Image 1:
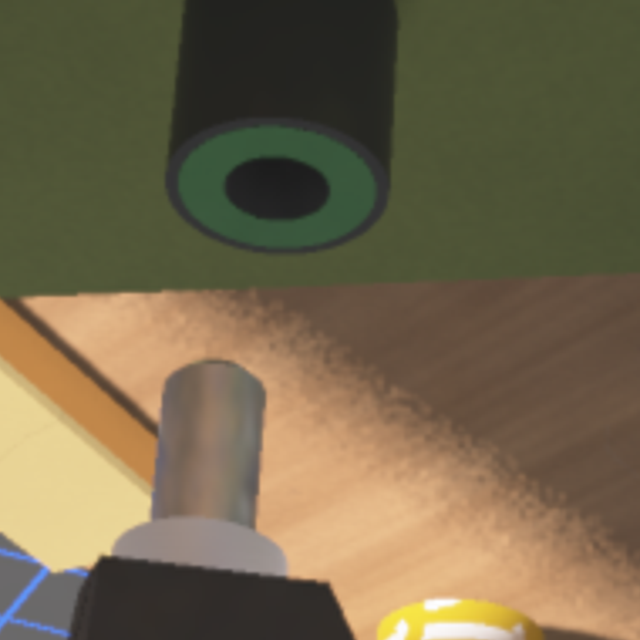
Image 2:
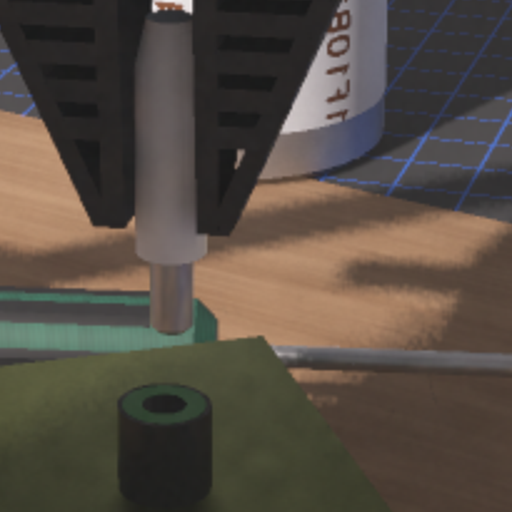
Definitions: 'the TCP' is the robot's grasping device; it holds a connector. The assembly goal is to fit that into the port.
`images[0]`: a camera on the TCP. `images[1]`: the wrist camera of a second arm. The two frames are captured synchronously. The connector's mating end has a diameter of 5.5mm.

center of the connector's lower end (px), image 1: x=215, y=378
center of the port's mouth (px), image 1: x=276, y=188
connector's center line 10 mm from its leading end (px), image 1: x=200, y=543
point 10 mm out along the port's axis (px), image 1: x=264, y=340
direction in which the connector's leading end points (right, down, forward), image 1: [0.09, -0.88, 0.46]
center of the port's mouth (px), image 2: x=164, y=404
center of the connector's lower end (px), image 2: x=171, y=329
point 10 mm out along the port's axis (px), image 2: x=163, y=335
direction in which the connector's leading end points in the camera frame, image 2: [0.03, 0.94, 0.34]
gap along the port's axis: 12 mm
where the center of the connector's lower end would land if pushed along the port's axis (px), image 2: x=172, y=412
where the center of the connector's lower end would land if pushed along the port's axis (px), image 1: x=232, y=195
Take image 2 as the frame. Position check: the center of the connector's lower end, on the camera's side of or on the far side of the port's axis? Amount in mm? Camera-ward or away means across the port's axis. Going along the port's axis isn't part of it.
camera's side, 2 mm
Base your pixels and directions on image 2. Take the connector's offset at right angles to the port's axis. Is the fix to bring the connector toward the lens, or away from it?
Away from the lens, 2 mm.
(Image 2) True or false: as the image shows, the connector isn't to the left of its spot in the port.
True
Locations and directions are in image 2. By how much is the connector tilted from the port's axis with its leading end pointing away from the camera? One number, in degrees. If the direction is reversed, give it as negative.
0
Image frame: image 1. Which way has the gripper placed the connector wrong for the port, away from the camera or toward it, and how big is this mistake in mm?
Away from the camera, 1 mm.
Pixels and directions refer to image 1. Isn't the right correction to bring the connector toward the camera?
Yes
